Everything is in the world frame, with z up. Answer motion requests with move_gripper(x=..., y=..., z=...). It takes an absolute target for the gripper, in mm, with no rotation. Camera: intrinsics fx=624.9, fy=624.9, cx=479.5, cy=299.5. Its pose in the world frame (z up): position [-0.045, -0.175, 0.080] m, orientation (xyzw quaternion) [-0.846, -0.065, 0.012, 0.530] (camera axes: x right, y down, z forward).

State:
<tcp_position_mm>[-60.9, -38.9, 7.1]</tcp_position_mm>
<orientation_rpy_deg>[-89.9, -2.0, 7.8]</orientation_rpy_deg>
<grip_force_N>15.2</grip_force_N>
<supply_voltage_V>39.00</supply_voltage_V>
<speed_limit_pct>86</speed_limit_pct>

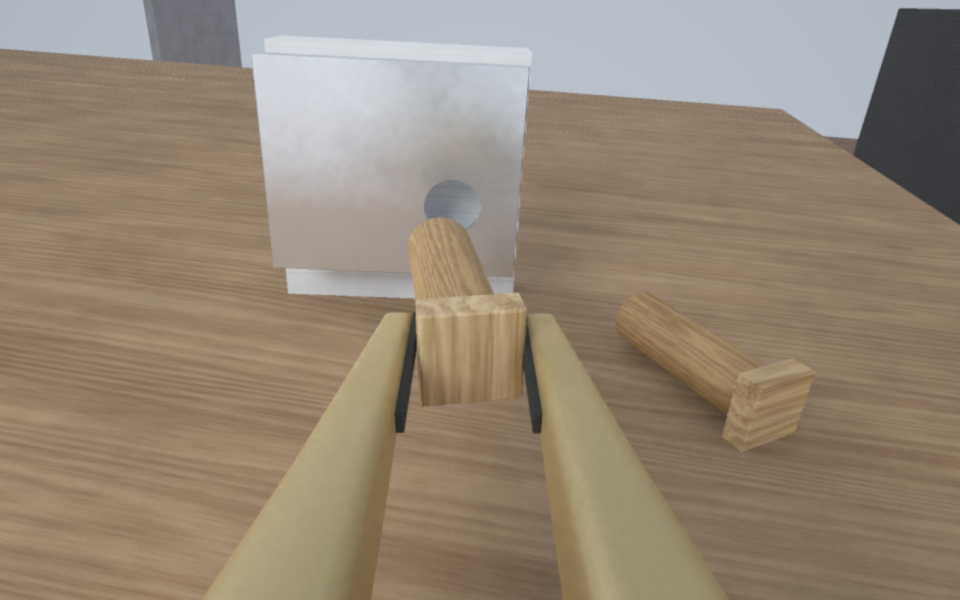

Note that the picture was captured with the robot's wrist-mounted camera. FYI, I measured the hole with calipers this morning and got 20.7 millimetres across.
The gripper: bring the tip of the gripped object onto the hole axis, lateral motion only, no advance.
move_gripper(x=-58.1, y=-38.5, z=8.3)

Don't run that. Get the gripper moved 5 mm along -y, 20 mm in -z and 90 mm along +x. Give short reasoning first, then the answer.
Now at [-60.9, -38.9, 7.1]
Move by [90.0, -5.0, -20.0]
x: -60.9 + 90.0 = 29.1
y: -38.9 - 5.0 = -43.9
z: 7.1 - 20.0 = -12.9
=> move_gripper(x=29.1, y=-43.9, z=-12.9)
